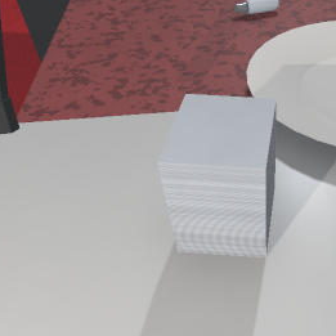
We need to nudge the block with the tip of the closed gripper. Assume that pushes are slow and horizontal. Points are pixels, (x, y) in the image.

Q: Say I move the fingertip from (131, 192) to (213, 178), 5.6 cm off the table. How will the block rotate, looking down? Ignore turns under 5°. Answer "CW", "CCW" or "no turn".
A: CCW
